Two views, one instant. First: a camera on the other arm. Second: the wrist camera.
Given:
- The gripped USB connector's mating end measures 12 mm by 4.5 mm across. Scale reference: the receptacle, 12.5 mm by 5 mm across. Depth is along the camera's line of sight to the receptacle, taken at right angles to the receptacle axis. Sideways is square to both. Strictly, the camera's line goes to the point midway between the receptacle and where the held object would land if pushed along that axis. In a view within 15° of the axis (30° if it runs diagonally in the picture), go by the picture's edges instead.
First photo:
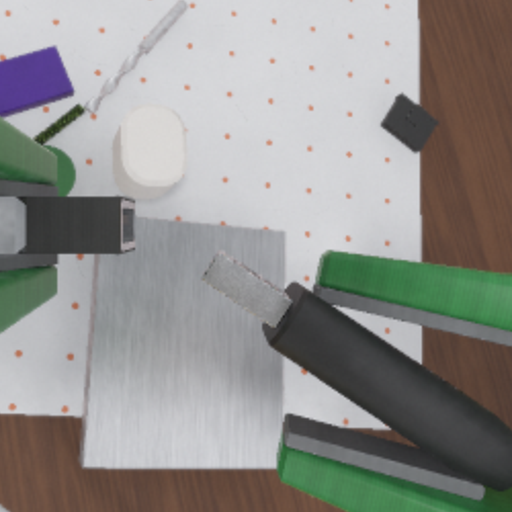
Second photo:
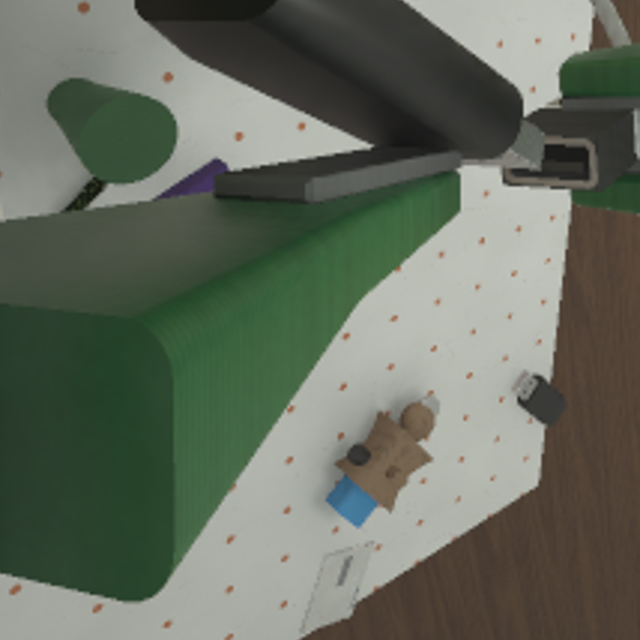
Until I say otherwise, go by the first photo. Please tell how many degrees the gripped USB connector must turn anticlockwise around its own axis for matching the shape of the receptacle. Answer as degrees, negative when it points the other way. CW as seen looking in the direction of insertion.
0

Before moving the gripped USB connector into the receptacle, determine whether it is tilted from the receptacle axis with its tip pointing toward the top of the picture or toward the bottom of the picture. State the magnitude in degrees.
up, 34 degrees

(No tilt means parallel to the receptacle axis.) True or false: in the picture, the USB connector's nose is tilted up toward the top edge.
True
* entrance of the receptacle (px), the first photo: (128, 225)
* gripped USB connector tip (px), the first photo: (210, 262)
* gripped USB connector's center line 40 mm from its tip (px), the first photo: (450, 423)
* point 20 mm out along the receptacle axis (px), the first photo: (266, 225)
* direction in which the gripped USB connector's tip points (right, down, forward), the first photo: [-0.83, -0.55, 0.08]
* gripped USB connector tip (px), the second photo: (500, 149)
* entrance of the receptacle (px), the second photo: (548, 161)
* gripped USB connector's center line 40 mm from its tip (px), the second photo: (274, 14)
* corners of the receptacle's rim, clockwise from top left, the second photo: (506, 142), (588, 145), (591, 181), (510, 176)
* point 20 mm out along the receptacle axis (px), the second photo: (470, 215)
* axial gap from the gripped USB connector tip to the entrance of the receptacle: 12.0 mm
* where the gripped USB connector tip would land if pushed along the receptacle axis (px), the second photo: (545, 123)
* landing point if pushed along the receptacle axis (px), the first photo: (128, 262)
